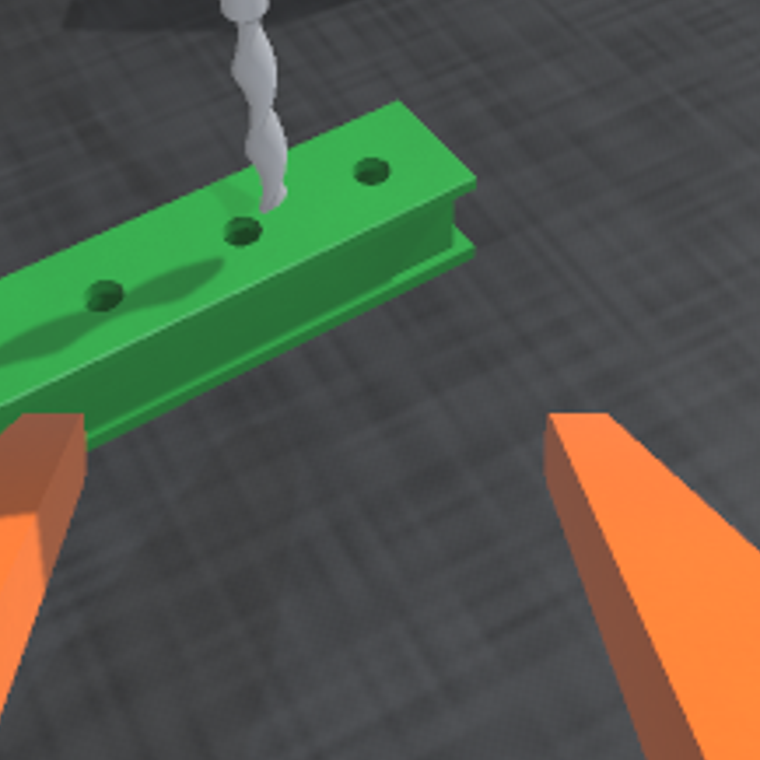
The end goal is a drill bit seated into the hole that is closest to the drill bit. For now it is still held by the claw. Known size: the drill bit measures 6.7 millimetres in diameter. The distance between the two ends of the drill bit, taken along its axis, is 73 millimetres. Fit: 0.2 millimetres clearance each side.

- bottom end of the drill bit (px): (273, 199)
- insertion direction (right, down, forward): [0.06, 0.71, 0.70]
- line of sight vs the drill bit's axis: 43°
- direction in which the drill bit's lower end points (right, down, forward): [0.08, 0.69, 0.72]

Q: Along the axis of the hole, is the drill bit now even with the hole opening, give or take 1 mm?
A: no
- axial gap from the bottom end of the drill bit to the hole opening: 10 mm
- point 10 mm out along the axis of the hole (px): (235, 190)
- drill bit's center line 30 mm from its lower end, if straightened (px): (256, 59)

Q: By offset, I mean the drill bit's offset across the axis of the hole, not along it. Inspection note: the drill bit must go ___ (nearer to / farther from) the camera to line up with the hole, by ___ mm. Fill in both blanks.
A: Farther from, 4 mm

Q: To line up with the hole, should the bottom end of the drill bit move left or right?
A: left

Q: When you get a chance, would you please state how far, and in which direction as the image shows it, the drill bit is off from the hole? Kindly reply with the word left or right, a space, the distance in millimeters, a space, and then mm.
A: right 6 mm
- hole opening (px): (241, 231)
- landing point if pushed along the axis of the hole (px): (278, 242)
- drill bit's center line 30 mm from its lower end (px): (252, 62)
